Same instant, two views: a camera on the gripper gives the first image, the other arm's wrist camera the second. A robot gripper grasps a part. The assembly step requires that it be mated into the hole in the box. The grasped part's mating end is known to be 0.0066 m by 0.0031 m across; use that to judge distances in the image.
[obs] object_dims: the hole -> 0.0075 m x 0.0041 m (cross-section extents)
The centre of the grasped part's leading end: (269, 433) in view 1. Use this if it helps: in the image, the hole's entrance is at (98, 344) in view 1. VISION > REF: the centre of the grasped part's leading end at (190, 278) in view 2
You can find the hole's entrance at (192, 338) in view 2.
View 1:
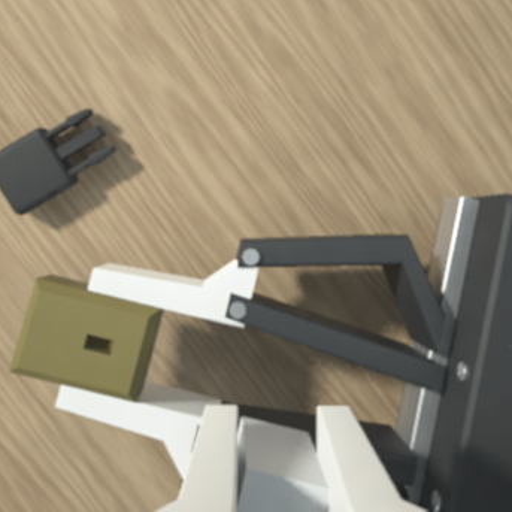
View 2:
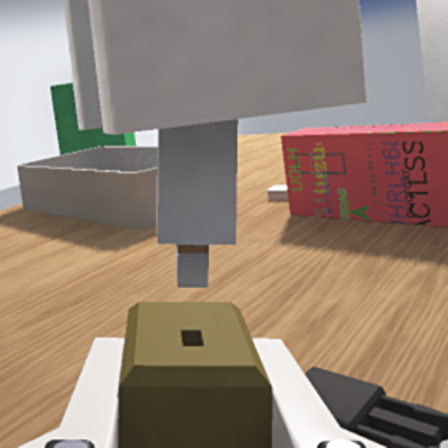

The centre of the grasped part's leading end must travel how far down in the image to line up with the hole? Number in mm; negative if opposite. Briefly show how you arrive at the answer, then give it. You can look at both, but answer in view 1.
Tip at (269, 433), hole at (98, 344)
Gap along the axis ≈ 26.3 mm
Pushed straight in, it lands at (261, 398)
Its miss has a component of 56.1 px down in the image
Scale that way ≈ 3.8 px/mm
Offset = 56.1 / 3.8 = 14.8 mm
Final answer: -14.8

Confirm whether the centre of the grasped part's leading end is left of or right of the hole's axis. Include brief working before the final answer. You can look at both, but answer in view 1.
Tip at (269, 433), hole at (98, 344)
Gap along the axis ≈ 26.3 mm
Pushed straight in, it lands at (261, 398)
Its miss has a component of 163.9 px right
Scale that way ≈ 3.7 px/mm
Offset = 163.9 / 3.7 = 44.3 mm
Final answer: Right

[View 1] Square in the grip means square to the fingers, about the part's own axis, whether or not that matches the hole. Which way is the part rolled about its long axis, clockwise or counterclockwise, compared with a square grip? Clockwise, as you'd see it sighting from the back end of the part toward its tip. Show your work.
Across its tip, its midline runs from (254, 429) to (283, 436)
Square in the fingers, that would run from (254, 433) to (283, 432)
So it's rolled about 13° clockwise
Final answer: Clockwise
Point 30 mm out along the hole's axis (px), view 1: (68, 372)
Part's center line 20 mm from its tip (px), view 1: (276, 469)
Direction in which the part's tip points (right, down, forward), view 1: [-0.05, 0.11, 0.99]
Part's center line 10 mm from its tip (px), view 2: (191, 185)
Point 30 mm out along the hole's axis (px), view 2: (193, 182)
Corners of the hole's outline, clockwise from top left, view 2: (180, 330), (201, 330), (204, 346), (182, 346)
